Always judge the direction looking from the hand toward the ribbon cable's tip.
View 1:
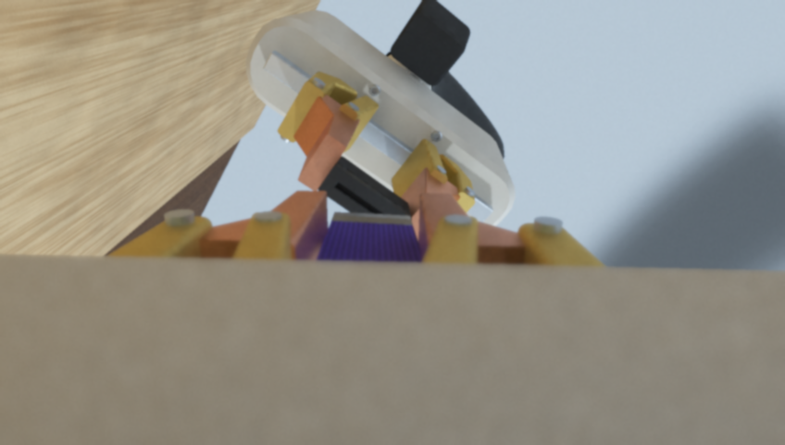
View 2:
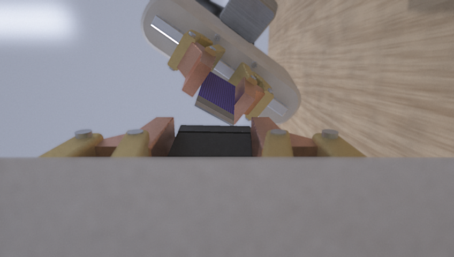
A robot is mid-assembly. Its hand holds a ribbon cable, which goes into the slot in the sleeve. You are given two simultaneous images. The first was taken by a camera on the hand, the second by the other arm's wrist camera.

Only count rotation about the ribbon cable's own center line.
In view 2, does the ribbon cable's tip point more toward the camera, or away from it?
Toward
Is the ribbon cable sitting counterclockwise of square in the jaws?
No
